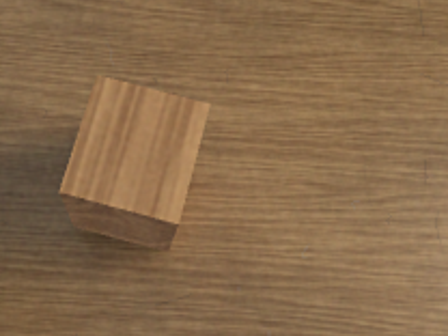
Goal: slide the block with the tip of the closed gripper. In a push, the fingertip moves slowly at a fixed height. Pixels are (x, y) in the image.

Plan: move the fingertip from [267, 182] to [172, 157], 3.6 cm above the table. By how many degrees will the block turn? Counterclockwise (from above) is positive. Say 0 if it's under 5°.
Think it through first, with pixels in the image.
In the image, it goes mostly left.
The center of mass is at [135, 171].
The push's line passes above the center of mass.
Pushing left, above the center of mass, turns it counterclockwise.
Answer: 24
